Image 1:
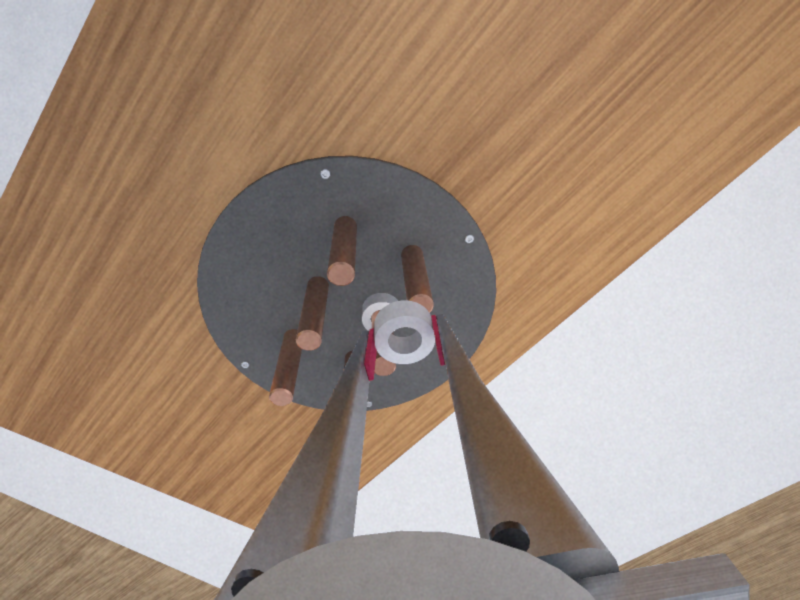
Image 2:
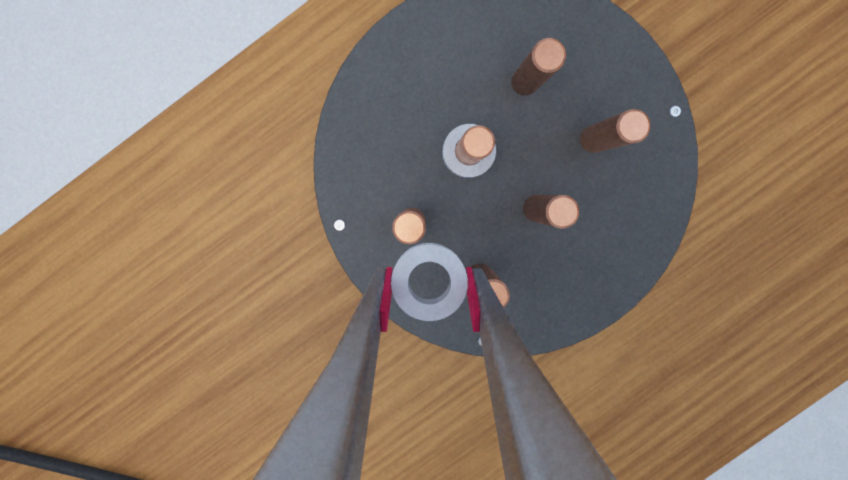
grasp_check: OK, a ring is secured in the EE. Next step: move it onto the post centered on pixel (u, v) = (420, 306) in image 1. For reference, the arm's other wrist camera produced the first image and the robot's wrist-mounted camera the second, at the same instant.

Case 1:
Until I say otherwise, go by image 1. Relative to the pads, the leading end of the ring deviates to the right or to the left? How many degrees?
0°

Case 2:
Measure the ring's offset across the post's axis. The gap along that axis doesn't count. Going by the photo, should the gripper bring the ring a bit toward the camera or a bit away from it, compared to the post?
A bit away from the camera, 14 mm.

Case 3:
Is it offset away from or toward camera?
Toward

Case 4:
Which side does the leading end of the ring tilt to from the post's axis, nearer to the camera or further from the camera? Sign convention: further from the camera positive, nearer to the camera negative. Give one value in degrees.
-1

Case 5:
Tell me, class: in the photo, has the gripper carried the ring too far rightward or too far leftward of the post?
It has carried it too far leftward.

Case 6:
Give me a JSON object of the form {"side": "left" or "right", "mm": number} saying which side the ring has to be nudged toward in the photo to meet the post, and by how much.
{"side": "right", "mm": 8}
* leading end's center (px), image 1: (403, 324)
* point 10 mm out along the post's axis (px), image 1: (422, 318)
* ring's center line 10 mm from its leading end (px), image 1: (404, 339)
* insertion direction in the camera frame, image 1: [-0.05, -0.53, 0.85]
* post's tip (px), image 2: (408, 227)
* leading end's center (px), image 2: (429, 279)
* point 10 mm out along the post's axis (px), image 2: (408, 229)
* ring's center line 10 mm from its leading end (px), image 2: (429, 282)
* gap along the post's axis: 32 mm
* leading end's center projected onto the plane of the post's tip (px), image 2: (428, 267)
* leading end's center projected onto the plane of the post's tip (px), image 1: (398, 283)
